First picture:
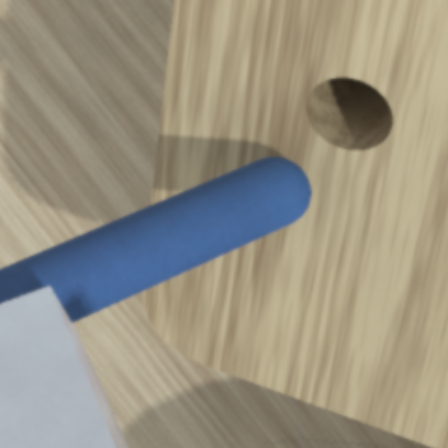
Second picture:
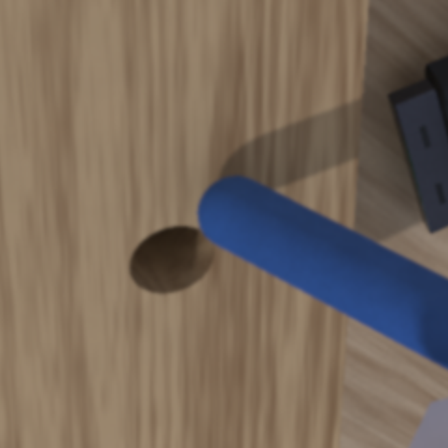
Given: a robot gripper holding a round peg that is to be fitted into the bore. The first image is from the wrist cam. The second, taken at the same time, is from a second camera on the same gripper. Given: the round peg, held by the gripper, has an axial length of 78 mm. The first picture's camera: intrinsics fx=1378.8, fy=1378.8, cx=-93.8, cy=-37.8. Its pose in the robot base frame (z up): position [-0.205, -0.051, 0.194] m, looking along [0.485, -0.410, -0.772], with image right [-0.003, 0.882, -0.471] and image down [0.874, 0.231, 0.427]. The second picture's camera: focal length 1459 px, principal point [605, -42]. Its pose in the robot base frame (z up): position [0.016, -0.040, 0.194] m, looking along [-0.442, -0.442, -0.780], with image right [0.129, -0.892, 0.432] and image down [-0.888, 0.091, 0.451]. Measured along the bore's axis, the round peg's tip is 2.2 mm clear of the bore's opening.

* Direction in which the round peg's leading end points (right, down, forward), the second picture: [-0.85, -0.31, 0.44]
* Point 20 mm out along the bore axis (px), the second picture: [207, 366]
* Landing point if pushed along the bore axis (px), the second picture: [205, 188]
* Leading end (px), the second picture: [209, 198]
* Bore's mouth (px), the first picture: [348, 114]
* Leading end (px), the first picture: [300, 180]
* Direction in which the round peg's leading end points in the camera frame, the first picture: [0.87, -0.26, 0.42]
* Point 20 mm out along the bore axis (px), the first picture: [309, 205]

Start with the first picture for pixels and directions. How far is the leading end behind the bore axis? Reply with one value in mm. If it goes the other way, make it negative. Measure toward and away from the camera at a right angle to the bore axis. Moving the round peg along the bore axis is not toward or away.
10.8
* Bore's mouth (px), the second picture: [172, 260]

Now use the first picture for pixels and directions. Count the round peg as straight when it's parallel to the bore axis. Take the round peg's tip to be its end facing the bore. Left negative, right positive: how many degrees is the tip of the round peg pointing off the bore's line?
31°

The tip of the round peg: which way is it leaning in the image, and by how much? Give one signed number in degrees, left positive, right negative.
-31°
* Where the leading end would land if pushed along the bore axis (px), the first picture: [305, 171]
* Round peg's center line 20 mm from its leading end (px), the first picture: [177, 234]

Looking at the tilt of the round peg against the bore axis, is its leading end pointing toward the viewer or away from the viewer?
Toward

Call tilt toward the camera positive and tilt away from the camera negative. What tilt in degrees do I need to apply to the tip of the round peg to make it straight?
-8°

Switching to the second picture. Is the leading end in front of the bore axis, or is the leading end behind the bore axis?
In front

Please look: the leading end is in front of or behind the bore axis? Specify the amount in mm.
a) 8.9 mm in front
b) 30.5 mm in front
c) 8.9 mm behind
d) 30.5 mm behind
a
